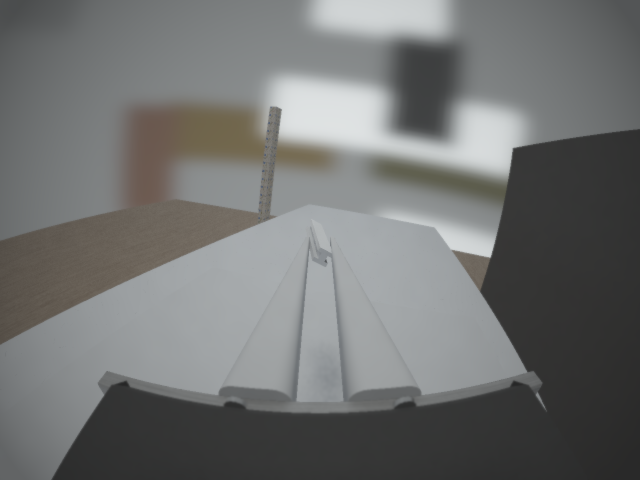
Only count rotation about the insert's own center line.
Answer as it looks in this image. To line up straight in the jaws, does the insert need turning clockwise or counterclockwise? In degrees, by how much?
31° counterclockwise
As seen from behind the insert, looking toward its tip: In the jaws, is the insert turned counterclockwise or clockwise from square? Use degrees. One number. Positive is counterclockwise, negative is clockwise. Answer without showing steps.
-31
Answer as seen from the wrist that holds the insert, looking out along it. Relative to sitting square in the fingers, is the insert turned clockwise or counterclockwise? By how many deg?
31° clockwise
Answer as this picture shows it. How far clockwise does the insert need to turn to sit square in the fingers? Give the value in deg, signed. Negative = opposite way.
-31
